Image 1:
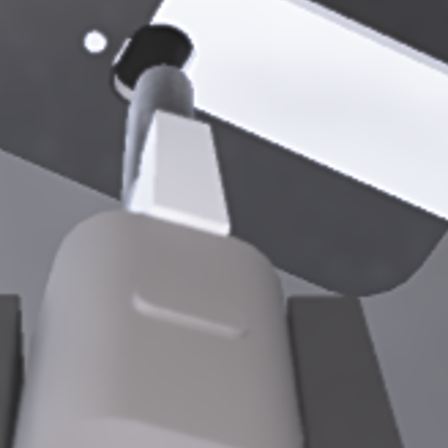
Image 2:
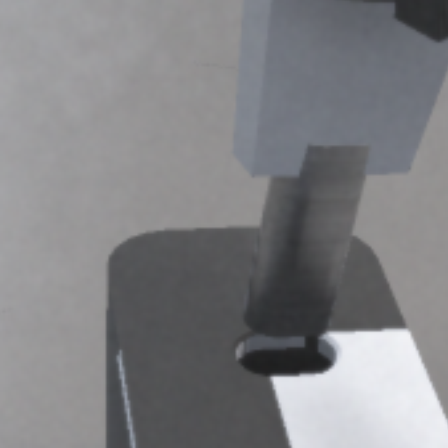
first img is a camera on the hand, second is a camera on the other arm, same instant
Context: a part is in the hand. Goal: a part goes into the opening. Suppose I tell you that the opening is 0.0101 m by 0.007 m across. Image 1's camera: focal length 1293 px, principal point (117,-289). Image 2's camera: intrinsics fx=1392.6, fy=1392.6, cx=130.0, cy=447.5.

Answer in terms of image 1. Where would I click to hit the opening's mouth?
(154,66)
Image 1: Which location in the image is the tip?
(160,103)
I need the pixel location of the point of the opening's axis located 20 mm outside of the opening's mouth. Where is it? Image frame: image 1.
(155,201)
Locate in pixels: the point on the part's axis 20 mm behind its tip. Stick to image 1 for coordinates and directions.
(157,219)
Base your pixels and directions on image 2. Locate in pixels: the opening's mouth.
(287,351)
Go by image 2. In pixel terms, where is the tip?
(285,322)
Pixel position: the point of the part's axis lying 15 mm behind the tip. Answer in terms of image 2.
(317,179)
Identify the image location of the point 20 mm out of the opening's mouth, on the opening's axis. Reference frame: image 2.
(307,174)
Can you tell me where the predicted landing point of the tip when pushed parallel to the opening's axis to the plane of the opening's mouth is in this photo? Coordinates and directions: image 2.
(281,358)
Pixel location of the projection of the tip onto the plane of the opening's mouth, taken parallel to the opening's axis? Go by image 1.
(160,77)
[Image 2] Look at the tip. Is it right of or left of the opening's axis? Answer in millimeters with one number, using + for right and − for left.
0
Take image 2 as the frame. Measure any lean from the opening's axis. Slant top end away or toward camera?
toward
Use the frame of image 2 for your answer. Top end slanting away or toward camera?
away
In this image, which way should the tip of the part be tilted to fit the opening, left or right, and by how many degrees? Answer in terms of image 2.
Right, 5 degrees
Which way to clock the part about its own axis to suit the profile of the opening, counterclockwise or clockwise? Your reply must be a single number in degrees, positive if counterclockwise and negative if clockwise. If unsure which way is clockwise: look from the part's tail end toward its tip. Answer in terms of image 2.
-12
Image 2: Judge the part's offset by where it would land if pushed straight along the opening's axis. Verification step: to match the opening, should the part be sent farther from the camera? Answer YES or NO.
YES
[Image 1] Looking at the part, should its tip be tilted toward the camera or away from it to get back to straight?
toward
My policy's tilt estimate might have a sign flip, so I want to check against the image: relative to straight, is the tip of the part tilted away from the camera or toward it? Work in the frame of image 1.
The tip is tilted away from the camera.
